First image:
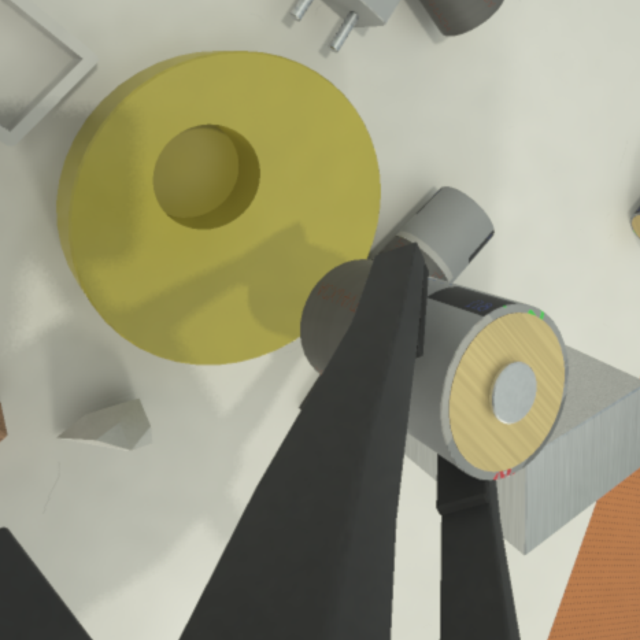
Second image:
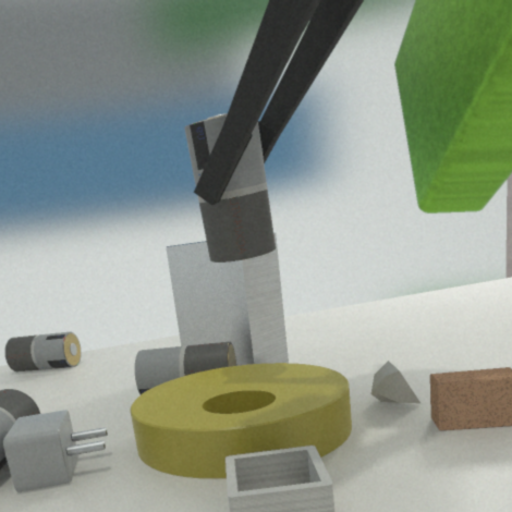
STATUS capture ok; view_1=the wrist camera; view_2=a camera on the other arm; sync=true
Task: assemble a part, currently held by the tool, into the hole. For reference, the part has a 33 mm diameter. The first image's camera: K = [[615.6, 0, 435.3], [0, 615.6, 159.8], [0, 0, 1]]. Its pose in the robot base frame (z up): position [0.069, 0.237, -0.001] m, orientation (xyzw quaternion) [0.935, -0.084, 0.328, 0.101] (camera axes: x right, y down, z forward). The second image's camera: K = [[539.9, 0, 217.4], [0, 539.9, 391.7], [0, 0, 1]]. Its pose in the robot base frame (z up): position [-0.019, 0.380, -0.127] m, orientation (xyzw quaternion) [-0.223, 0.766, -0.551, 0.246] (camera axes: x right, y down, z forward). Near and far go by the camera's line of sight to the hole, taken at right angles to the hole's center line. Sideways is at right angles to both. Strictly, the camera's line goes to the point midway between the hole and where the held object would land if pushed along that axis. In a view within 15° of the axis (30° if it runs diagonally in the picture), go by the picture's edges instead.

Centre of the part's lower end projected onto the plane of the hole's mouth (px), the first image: [257, 258]

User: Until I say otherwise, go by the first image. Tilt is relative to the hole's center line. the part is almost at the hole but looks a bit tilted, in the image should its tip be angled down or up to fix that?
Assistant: its tip should be angled up.
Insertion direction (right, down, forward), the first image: [-0.63, -0.13, 0.76]
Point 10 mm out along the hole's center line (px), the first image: [220, 182]
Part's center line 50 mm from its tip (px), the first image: [474, 374]
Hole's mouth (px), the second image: [238, 401]
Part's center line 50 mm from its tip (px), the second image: [224, 145]
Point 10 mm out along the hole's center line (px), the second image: [236, 380]

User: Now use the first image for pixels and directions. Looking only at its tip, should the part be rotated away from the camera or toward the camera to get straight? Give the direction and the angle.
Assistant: Toward the camera, 7°
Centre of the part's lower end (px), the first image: [356, 319]

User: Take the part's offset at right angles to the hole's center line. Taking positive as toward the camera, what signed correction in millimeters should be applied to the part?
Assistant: +31 mm

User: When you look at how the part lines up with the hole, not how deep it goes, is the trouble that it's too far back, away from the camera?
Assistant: Yes
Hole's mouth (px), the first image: [209, 177]
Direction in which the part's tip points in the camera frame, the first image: [-0.59, -0.01, 0.81]

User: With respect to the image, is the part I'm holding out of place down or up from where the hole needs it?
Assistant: down

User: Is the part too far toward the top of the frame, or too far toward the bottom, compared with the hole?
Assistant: Too far toward the bottom
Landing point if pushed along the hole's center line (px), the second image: [257, 380]
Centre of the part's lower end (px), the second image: [242, 254]

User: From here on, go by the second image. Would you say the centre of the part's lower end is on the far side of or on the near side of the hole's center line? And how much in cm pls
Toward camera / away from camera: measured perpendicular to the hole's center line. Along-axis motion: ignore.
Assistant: Far side, 3.3 cm

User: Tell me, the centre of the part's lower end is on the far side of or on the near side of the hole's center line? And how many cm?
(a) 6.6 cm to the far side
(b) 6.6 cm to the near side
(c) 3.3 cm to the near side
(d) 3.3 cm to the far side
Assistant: d
